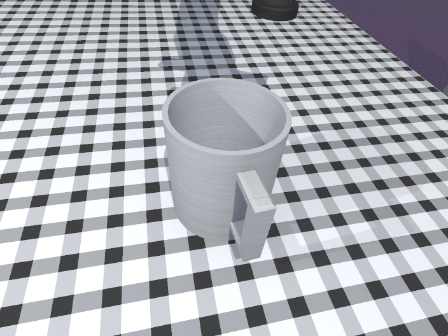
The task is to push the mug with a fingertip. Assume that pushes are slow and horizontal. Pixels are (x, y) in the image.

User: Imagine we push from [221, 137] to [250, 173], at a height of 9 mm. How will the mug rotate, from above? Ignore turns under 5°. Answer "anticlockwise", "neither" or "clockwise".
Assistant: clockwise
